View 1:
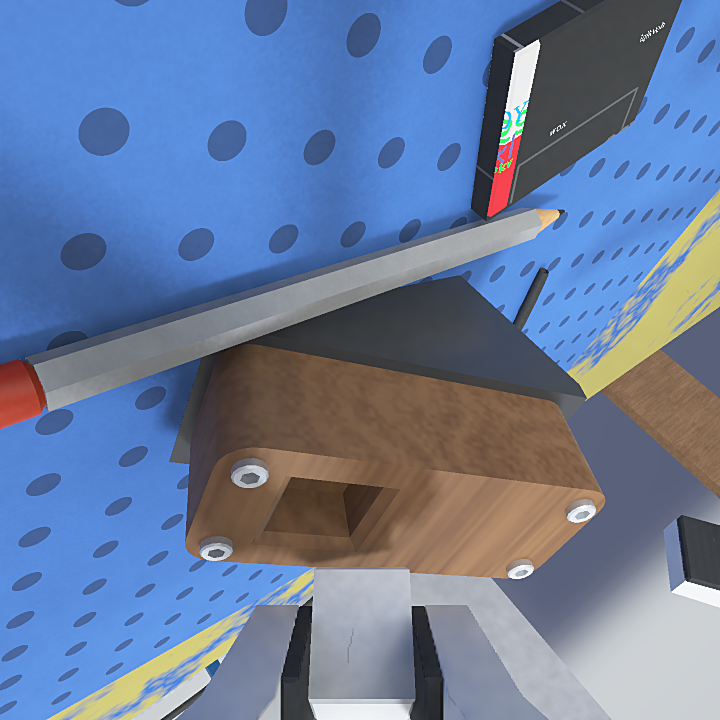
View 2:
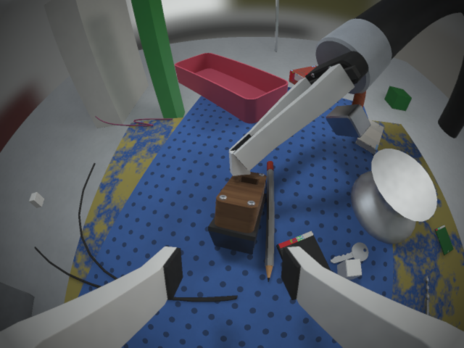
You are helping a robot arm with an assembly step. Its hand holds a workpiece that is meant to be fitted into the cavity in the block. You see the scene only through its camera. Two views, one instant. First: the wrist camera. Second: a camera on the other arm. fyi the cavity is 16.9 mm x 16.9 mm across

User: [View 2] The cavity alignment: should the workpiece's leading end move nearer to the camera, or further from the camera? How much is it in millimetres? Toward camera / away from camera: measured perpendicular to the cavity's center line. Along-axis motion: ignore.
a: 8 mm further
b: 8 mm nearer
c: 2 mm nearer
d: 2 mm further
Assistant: a
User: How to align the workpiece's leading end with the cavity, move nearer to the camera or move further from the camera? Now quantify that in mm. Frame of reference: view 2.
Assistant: Further, 8 mm
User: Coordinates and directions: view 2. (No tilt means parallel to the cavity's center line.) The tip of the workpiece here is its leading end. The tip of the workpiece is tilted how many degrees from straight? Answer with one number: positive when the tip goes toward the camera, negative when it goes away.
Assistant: +6.7°
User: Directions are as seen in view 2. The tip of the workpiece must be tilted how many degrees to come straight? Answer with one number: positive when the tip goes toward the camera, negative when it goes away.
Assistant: -6.7°
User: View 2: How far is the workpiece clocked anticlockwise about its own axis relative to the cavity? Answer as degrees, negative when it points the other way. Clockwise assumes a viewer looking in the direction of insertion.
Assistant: 23.0
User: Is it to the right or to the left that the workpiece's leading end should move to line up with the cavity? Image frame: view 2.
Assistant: Right
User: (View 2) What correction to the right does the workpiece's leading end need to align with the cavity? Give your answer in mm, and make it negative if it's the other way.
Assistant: 9
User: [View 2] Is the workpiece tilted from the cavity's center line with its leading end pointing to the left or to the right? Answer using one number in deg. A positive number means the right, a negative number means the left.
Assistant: 9.7
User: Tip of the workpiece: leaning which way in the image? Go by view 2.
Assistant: Right
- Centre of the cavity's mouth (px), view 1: (324, 517)
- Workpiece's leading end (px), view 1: (361, 582)
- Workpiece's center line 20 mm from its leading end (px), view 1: (361, 708)
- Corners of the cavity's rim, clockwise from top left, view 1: (293, 484), (386, 494), (351, 546), (263, 539)
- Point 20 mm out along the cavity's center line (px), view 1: (338, 630)
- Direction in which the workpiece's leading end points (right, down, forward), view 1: [0.00, -0.79, 0.62]
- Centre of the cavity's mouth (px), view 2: (248, 179)
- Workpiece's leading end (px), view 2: (240, 173)
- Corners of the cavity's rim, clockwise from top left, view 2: (241, 174), (258, 177), (255, 183), (238, 180)
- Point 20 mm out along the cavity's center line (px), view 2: (251, 159)
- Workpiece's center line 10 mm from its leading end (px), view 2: (239, 162)
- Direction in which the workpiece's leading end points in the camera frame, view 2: [0.06, 0.97, 0.23]
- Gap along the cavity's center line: 8 mm
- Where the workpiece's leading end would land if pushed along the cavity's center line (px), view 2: (239, 181)
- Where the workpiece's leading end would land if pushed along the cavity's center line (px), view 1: (355, 543)
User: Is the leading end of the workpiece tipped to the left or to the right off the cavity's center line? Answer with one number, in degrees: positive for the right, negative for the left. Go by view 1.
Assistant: 9.1
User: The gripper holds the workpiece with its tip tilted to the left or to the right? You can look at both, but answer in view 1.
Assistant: The tip is tilted to the right.
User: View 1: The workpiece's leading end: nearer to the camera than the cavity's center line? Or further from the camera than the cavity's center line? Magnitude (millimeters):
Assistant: Further, 11 mm
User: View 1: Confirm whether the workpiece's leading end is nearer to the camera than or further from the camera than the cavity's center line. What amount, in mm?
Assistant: Further, 11 mm
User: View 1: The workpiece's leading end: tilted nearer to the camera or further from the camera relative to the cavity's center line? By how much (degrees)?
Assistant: Nearer, 7.5°
